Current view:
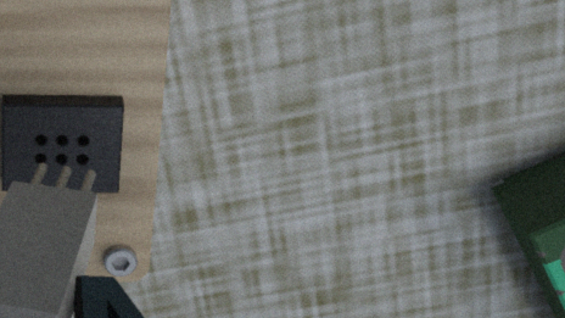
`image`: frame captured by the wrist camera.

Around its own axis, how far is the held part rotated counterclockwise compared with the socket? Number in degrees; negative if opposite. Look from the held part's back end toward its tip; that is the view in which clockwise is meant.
-1
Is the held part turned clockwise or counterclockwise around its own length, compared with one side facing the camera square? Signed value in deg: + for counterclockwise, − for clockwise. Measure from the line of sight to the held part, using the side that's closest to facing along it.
16
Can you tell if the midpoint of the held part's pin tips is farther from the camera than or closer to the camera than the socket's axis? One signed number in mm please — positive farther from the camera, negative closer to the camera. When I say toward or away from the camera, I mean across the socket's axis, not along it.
-5
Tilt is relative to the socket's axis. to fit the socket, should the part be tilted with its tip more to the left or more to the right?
left
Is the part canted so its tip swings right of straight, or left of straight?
Right
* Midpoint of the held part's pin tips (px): [66, 181]
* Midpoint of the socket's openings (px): [61, 150]
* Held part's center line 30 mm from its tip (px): [15, 307]
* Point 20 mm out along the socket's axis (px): [65, 211]
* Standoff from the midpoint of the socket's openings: 20 mm
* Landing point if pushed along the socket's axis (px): [62, 122]
